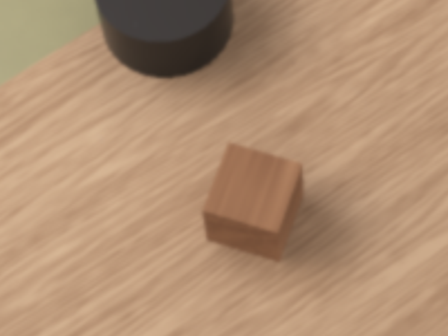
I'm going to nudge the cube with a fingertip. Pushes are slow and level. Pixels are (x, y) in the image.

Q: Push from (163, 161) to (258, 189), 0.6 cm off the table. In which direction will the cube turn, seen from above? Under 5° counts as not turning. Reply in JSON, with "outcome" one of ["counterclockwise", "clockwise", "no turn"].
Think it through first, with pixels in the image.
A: In the image, it goes mostly right.
The center of mass is at (254, 202). Projected to the push's height, it's at (254, 211).
The push's line passes above the center of mass.
Pushing right, above the center of mass, turns it clockwise.
Answer: {"outcome": "clockwise"}
